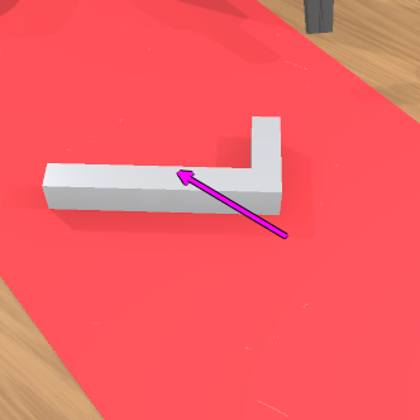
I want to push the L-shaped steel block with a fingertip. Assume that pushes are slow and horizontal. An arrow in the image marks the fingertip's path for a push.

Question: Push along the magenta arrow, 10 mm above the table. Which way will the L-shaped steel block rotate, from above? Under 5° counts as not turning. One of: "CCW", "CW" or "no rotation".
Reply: CCW
